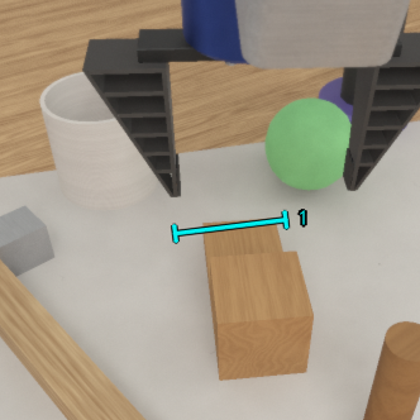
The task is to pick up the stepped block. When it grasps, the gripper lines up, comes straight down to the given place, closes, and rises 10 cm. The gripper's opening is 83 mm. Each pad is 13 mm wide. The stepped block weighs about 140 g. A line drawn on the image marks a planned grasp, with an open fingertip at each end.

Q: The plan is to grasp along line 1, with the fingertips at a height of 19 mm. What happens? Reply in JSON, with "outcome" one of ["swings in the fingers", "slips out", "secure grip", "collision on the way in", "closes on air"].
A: {"outcome": "closes on air"}
